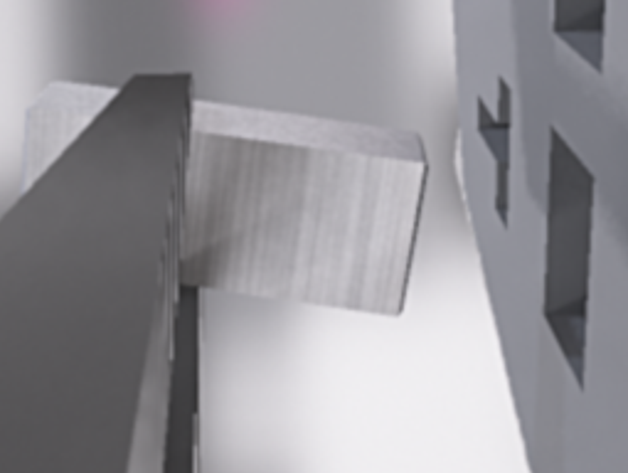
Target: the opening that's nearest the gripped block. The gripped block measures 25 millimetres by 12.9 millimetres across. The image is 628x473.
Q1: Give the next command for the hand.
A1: Swing the gripped block's tail end 10 deg down in the image, pivoting on its leading end. Move the gripped block 5 mm down in the image and 9 mm towards the camera. Then push it straight in.

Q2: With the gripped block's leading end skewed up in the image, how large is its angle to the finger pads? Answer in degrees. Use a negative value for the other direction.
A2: -9

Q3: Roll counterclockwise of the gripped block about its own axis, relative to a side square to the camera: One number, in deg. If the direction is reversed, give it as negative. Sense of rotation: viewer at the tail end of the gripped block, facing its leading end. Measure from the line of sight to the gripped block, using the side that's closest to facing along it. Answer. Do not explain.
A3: -25
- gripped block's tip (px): (412, 223)
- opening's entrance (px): (566, 252)
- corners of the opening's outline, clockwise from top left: (550, 124), (594, 177), (583, 393), (543, 315)
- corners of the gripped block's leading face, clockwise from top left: (421, 139), (428, 167), (403, 310), (398, 273)
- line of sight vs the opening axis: 74 deg
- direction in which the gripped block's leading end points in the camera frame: [0.99, 0.13, -0.07]
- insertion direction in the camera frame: [1.00, -0.03, -0.04]
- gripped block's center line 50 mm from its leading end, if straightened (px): (89, 230)
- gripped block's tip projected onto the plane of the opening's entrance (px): (547, 220)
